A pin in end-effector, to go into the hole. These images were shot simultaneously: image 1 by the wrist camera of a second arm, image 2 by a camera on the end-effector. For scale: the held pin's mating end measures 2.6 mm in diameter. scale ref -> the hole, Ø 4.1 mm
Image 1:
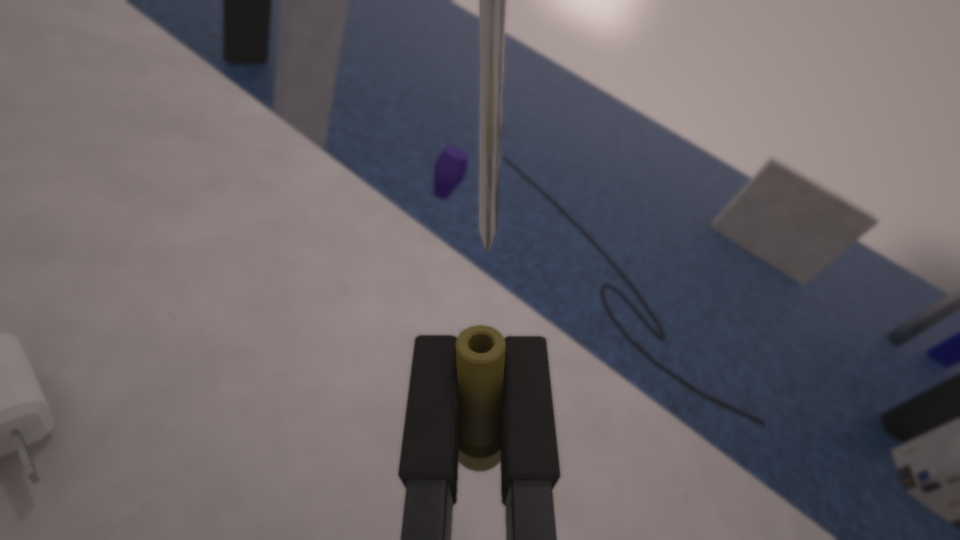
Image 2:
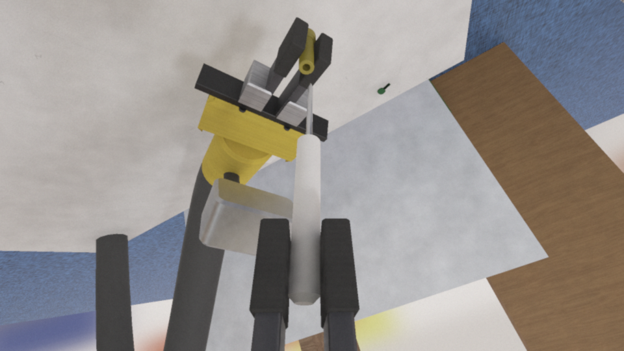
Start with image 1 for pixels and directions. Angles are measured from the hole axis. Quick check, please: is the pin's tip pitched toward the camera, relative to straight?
No
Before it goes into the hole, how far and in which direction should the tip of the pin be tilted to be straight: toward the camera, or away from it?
3° toward the camera
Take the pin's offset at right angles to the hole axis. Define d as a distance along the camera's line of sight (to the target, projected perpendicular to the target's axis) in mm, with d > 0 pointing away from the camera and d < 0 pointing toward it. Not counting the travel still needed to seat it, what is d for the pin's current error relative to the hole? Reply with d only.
2.8
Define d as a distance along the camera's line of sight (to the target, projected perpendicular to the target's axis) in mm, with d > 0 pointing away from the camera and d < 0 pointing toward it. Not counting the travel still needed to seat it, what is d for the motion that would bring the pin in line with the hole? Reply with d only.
-2.8
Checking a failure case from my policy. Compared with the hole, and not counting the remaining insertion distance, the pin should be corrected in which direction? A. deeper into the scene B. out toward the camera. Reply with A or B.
B
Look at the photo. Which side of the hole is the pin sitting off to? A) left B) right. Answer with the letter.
B
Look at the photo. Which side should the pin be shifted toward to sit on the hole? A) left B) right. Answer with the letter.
A
